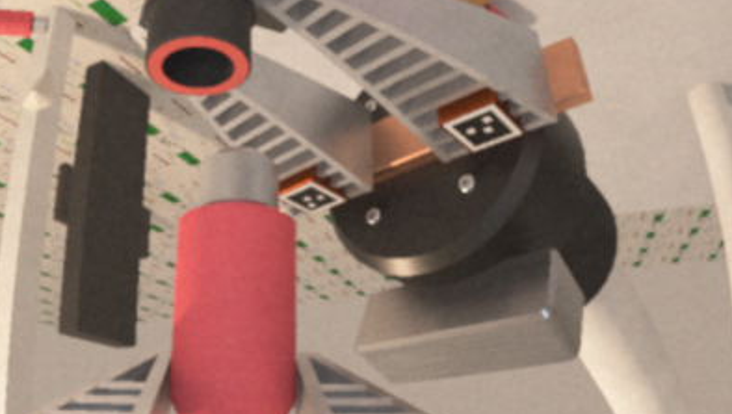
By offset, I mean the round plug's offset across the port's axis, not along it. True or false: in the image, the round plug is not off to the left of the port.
True

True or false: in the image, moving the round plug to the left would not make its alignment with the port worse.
True

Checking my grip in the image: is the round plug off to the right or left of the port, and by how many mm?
Right, 8.7 mm

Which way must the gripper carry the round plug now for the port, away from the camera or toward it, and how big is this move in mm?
Away from the camera, 3.1 mm.

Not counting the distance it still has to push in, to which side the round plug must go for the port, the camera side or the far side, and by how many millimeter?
To the far side, 3.1 mm.

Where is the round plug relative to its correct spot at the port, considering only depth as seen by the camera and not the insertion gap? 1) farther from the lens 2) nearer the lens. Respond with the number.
2
